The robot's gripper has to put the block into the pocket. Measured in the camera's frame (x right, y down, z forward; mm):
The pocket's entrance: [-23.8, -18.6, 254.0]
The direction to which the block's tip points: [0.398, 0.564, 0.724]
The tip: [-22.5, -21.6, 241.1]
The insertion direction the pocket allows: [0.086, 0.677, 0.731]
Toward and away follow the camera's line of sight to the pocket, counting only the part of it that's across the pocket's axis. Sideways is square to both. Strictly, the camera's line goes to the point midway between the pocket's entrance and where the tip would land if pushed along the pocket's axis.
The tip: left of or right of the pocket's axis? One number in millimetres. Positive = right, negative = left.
1

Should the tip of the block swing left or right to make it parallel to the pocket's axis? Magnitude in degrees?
Left, 19°

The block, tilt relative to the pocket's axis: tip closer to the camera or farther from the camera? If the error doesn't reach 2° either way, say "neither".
neither

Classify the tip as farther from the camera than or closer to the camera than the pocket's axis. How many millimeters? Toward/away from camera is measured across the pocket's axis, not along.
Closer, 7 mm
